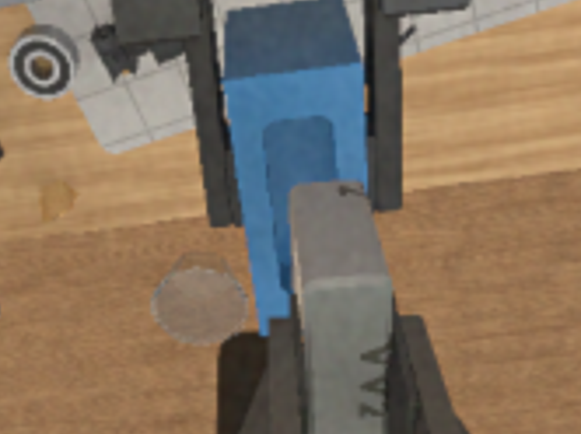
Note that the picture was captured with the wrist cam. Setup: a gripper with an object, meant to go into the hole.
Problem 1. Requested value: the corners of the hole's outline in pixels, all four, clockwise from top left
(260, 122), (333, 113), (344, 288), (281, 295)
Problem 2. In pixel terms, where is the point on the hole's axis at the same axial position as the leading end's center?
(316, 302)
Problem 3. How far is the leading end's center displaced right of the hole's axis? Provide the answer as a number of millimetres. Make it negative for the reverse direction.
2.4
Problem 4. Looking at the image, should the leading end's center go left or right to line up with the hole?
left
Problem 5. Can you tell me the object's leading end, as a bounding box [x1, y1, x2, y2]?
[293, 181, 358, 364]
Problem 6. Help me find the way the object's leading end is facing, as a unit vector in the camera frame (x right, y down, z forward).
[-0.02, -0.64, 0.77]
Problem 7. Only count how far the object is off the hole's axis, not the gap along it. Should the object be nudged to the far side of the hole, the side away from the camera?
Yes
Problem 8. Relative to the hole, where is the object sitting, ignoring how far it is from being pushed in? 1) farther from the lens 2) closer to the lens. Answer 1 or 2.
2
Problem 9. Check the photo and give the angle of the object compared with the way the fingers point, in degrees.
2 deg
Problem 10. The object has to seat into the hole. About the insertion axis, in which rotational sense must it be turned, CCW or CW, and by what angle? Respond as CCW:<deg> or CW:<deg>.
CCW:3
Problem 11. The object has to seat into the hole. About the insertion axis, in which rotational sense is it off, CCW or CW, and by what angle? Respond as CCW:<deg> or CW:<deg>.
CW:3
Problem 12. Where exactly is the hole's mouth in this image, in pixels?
(305, 211)
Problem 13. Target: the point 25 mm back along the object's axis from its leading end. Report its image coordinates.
(346, 379)
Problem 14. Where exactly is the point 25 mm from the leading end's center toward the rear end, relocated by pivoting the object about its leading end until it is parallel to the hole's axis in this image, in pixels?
(342, 380)
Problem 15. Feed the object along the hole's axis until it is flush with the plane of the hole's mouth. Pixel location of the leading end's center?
(315, 191)
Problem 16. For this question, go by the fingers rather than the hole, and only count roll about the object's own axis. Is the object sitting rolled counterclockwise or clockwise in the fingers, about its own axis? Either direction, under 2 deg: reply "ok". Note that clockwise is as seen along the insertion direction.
counterclockwise
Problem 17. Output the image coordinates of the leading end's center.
(327, 280)
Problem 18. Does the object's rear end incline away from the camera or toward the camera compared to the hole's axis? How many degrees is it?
0 deg
